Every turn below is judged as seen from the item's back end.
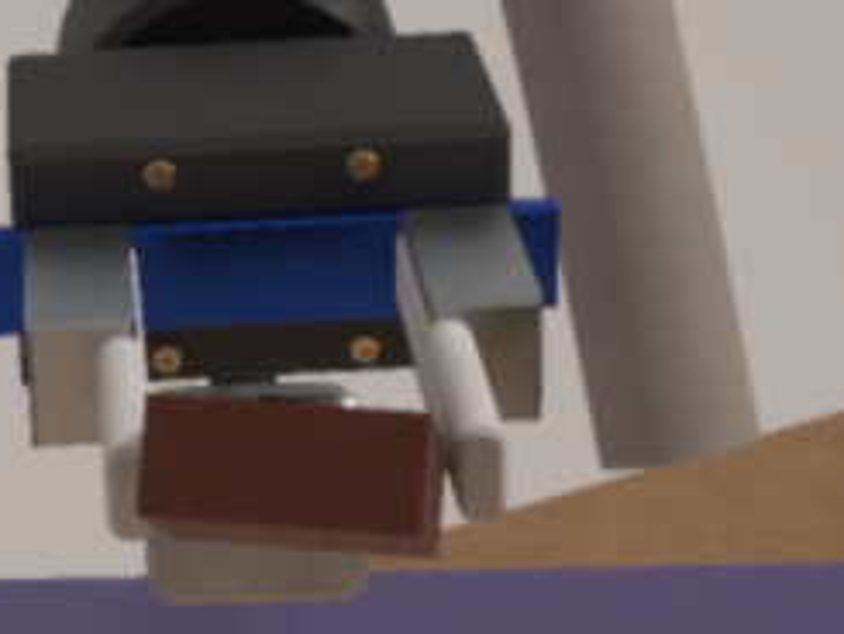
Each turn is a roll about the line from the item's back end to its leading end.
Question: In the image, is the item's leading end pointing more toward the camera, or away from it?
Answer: Toward

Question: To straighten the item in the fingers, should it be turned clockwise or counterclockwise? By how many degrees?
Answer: Clockwise, 8°

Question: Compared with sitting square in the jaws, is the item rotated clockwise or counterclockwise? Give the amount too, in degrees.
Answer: Counterclockwise, 8°
